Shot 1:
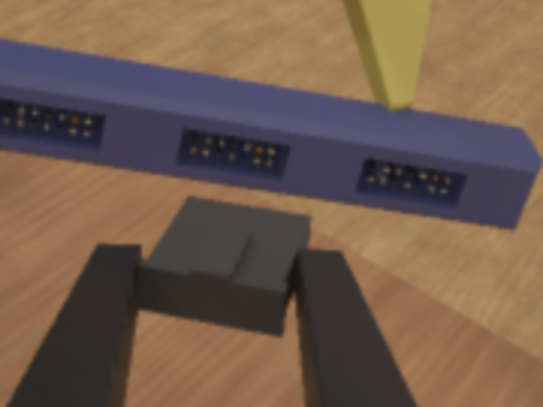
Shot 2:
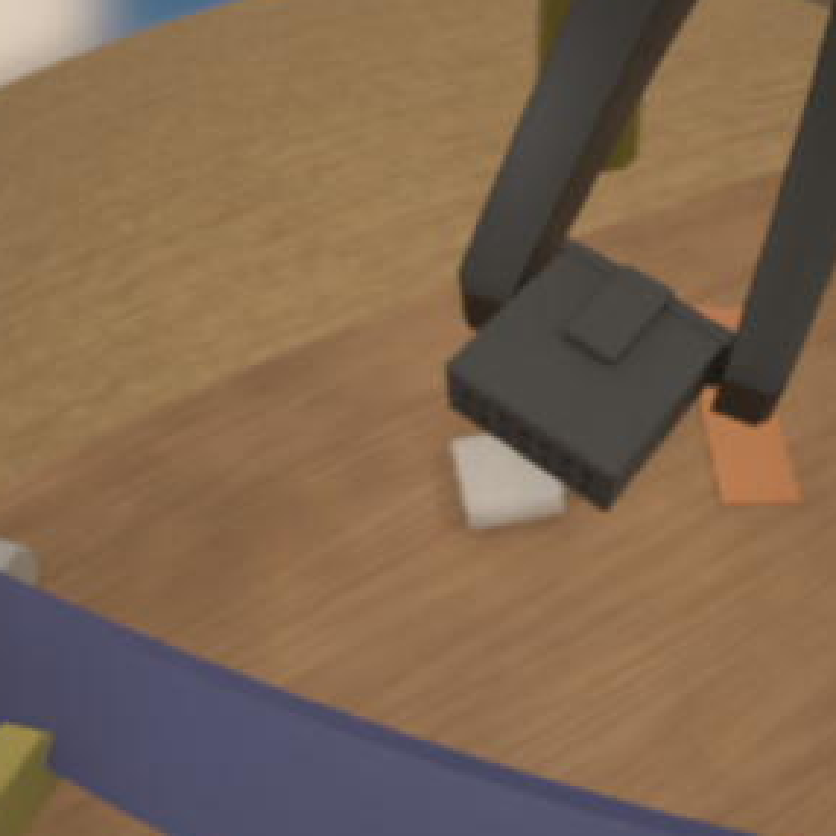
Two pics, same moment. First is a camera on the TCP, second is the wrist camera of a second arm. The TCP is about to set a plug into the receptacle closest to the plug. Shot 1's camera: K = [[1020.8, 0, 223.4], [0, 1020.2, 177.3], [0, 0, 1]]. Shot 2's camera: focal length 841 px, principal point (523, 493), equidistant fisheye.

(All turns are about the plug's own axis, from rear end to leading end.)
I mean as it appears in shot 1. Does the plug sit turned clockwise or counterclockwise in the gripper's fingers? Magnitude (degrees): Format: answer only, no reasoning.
0°
